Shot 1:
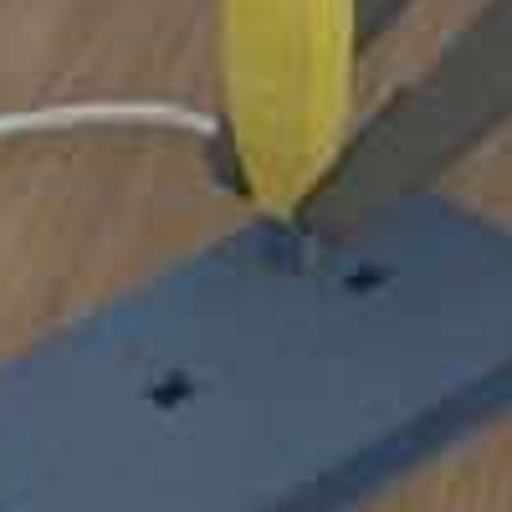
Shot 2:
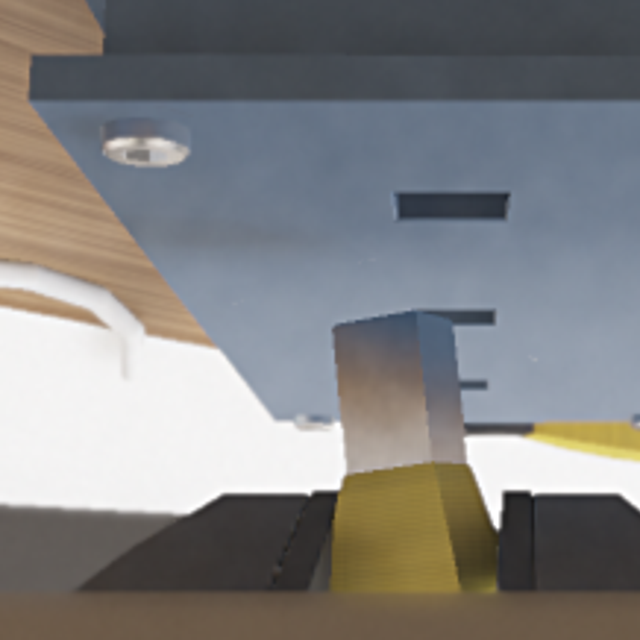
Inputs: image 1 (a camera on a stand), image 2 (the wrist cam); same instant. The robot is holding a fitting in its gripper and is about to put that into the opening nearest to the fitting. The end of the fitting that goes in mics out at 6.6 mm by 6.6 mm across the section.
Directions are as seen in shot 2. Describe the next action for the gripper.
Swing the fitting's back end 6° to the left, pivoting on its leading end. Twist it 23° clockwise, as seen from its back end. Shift the fitting 4 mm to the right and 10 mm toward the viewer. Then slide it straight in.

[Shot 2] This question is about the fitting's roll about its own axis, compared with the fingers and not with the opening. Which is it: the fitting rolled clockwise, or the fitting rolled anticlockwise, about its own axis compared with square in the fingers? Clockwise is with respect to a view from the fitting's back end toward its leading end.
Anticlockwise

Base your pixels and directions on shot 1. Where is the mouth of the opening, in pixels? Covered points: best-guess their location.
x=362, y=273

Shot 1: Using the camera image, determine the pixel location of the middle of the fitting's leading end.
x=293, y=259

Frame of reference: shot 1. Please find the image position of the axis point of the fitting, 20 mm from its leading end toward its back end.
x=290, y=158

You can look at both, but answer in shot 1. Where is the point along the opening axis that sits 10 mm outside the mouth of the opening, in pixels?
x=358, y=220

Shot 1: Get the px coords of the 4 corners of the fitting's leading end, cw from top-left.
x=282, y=240, x=321, y=252, x=303, y=278, x=264, y=266

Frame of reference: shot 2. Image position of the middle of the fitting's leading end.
x=393, y=321

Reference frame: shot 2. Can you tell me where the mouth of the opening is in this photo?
x=451, y=207

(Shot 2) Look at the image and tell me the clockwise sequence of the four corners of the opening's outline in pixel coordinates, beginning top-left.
x=393, y=193, x=508, y=193, x=505, y=220, x=397, y=220

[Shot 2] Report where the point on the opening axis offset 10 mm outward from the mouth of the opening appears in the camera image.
x=451, y=353

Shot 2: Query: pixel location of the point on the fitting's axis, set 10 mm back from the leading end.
x=407, y=459

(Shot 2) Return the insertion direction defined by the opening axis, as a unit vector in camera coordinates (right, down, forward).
[-0.01, -0.97, 0.25]

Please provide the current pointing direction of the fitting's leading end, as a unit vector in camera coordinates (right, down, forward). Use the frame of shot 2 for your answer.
[-0.11, -0.97, 0.22]

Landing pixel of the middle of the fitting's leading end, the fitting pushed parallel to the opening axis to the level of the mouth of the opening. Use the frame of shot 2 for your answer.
x=393, y=242

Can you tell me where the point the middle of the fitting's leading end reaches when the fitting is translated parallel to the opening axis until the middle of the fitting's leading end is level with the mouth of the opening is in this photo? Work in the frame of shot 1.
x=295, y=290
